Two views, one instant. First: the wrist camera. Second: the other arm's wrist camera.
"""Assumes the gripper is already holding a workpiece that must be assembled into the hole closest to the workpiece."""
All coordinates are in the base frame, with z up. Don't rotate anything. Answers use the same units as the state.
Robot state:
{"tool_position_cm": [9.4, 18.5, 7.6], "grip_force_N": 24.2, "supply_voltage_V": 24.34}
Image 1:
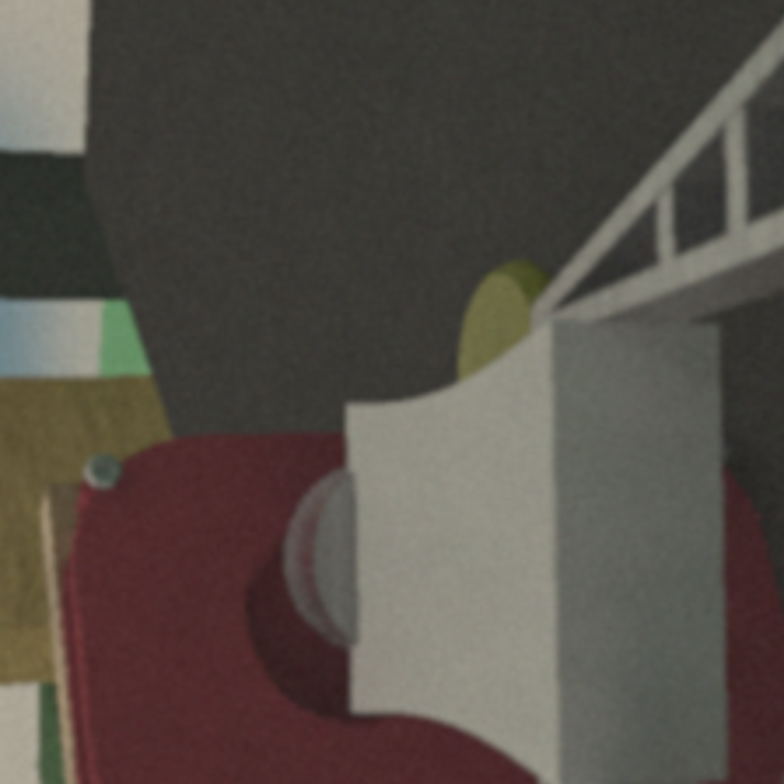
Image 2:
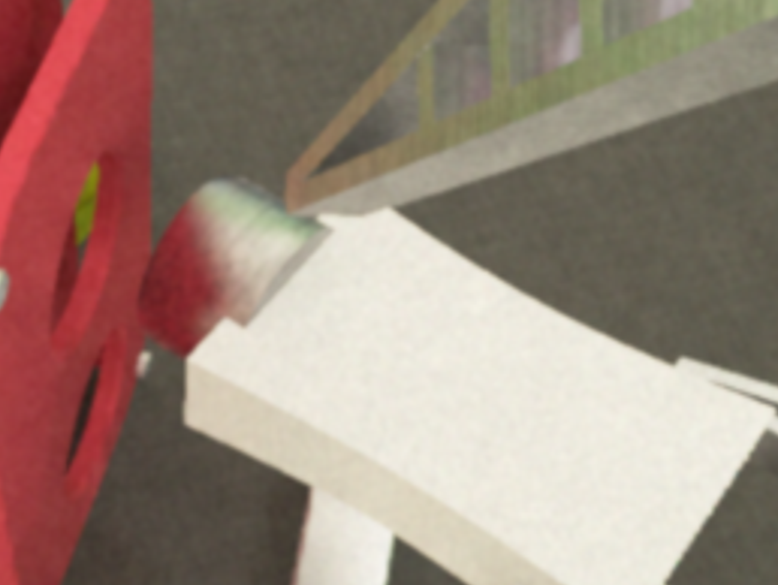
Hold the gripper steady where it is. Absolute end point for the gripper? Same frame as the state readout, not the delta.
[9.4, 18.5, 7.6]
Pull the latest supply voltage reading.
24.34 V
